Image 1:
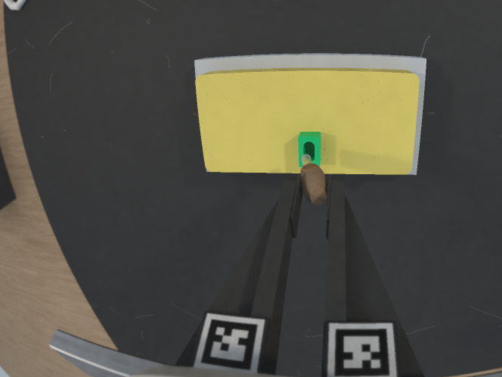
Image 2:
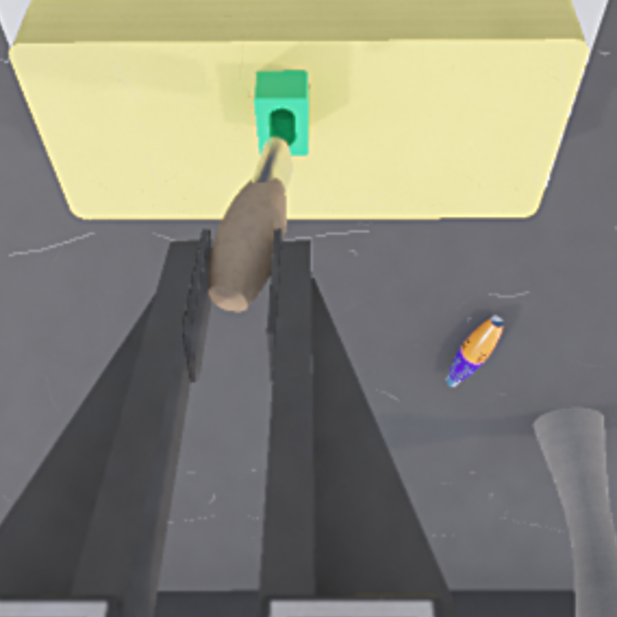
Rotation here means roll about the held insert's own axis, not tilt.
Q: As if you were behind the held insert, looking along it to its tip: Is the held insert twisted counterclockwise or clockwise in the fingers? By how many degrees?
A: 11° counterclockwise
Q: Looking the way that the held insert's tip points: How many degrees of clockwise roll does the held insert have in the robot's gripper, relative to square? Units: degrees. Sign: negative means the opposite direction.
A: -11
